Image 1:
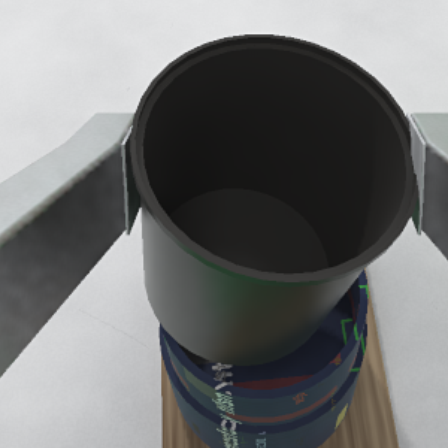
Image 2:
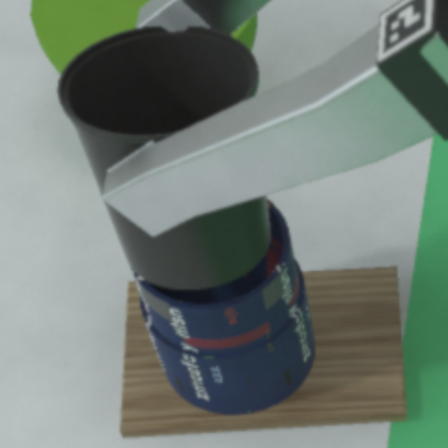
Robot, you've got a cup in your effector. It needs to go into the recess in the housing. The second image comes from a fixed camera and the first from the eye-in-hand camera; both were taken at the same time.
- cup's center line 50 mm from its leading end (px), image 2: [164, 103]
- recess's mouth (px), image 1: [262, 288]
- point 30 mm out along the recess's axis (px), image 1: [260, 236]

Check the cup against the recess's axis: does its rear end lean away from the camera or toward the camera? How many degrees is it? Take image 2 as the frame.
away, 9.6°
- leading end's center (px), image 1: [239, 269]
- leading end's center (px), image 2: [197, 241]
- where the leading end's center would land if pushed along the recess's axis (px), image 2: [202, 257]
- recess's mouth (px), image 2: [209, 244]
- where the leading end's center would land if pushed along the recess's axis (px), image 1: [240, 282]
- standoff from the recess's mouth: 8 mm
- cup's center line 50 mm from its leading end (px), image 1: [272, 164]

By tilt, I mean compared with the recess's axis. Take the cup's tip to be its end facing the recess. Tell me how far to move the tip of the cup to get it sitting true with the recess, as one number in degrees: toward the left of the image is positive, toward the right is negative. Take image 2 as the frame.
-2.2°
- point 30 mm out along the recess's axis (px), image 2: [190, 178]

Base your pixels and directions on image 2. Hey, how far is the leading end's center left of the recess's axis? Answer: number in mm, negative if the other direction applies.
3

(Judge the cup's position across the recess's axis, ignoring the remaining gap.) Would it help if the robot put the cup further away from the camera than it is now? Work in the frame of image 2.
Yes

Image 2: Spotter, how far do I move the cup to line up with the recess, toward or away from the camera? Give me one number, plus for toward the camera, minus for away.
-5 mm
